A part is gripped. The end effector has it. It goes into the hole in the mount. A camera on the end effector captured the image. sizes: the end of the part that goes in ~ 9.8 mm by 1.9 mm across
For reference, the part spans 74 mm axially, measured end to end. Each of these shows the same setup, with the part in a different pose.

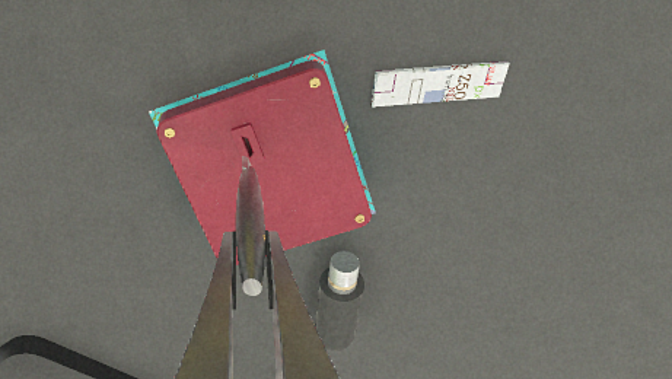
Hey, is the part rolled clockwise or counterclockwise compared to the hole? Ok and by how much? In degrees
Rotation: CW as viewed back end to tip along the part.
0°

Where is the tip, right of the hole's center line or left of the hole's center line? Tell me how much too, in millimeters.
0.1 mm left

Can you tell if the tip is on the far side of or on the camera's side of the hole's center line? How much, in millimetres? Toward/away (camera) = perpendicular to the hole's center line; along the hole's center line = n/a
0.0 mm

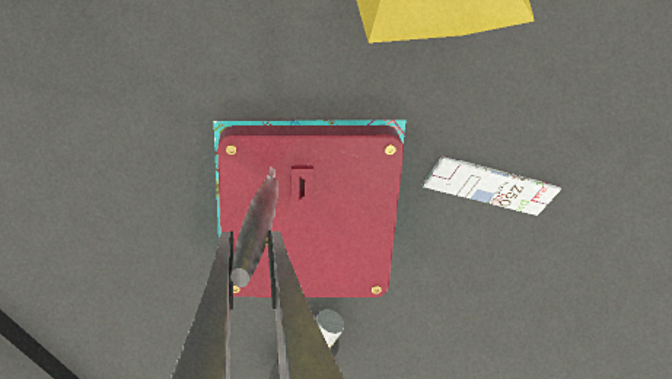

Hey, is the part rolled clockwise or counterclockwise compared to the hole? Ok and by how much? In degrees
0°

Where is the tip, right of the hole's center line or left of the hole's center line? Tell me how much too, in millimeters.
11.1 mm left

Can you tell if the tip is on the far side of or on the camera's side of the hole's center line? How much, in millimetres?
7.5 mm to the camera's side

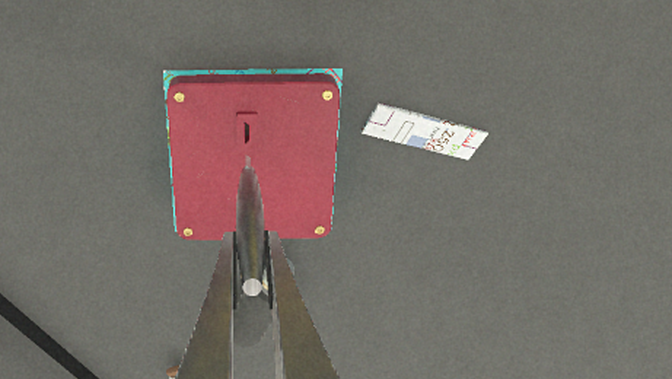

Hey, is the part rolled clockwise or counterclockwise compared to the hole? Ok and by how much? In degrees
0°

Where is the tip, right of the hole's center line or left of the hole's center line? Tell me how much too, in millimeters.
0.0 mm

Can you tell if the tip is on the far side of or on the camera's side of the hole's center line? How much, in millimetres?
0.0 mm

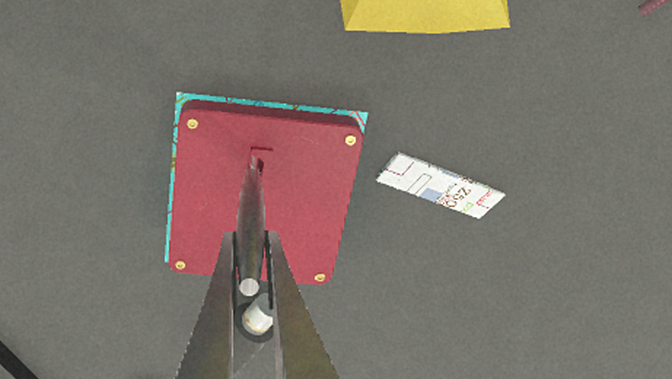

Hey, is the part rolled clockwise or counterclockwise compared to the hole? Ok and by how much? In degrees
2° counterclockwise

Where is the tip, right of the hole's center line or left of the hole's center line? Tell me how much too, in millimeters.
2.6 mm left

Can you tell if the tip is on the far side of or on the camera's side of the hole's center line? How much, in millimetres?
4.6 mm to the camera's side

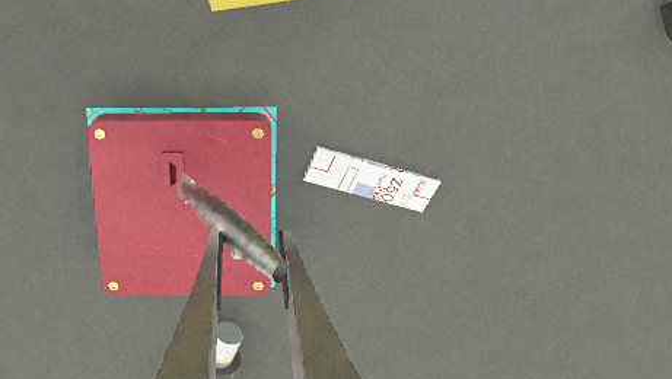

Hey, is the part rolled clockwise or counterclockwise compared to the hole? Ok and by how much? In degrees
18° clockwise

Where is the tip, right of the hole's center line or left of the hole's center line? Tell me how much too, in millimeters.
4.0 mm right

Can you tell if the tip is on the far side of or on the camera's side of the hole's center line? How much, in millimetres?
1.5 mm to the camera's side

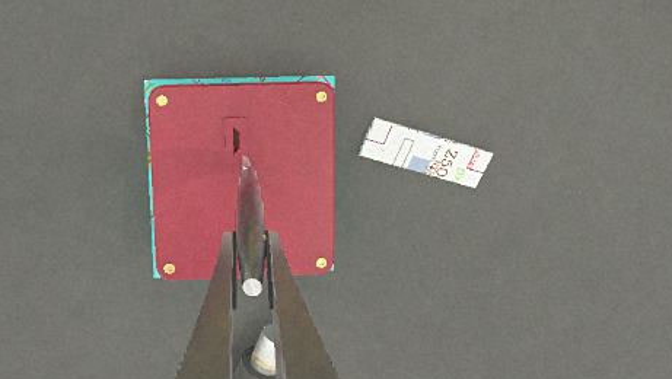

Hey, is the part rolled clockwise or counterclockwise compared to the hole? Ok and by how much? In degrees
15° counterclockwise

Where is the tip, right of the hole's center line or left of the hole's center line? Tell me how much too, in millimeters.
4.5 mm right

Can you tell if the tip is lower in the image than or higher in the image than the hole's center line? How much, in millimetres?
9.1 mm lower

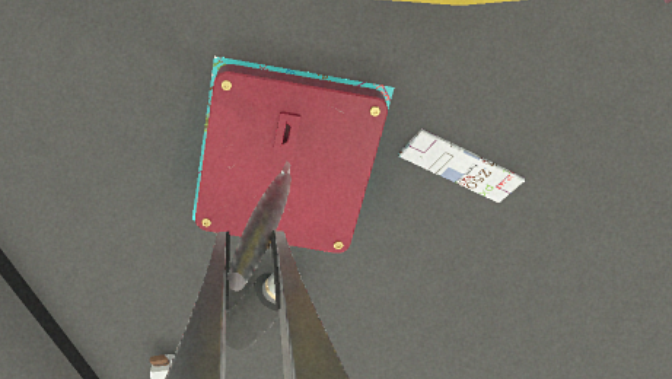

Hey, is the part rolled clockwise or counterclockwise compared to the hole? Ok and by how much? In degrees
4° counterclockwise

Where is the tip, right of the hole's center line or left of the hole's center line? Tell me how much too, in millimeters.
1.0 mm right

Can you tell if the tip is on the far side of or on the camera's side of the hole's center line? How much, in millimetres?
4.1 mm to the far side

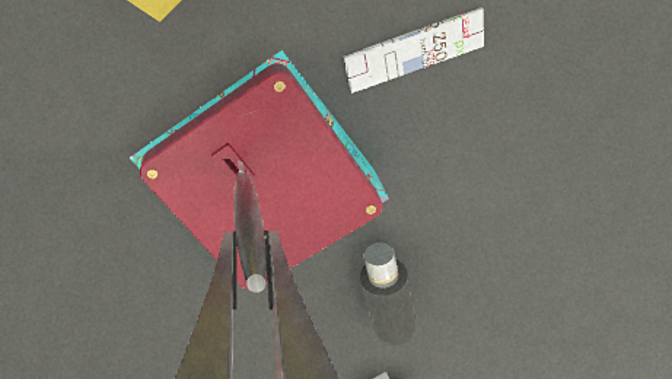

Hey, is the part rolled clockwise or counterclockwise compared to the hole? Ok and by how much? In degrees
28° clockwise

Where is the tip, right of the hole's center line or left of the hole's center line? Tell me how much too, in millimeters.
3.5 mm right

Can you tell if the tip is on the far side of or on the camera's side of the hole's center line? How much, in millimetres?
1.1 mm to the camera's side
